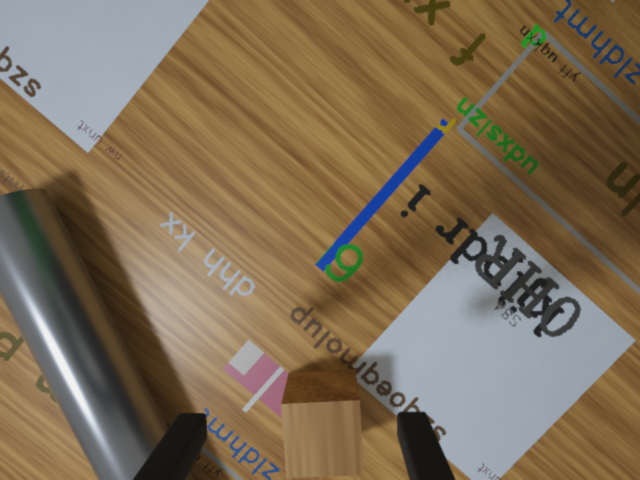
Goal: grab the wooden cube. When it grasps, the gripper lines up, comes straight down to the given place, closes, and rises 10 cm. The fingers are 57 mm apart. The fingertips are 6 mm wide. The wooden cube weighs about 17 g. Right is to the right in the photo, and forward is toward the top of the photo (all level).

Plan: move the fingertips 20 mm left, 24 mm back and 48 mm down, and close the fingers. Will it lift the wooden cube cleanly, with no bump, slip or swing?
No

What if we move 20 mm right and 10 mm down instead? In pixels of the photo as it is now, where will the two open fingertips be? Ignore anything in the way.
(277, 411) and (454, 410)

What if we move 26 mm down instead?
(227, 388) and (385, 386)

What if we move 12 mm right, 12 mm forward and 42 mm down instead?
(266, 340) and (410, 338)

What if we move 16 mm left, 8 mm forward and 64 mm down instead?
(212, 334) and (339, 332)

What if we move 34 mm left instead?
(97, 424) and (284, 423)
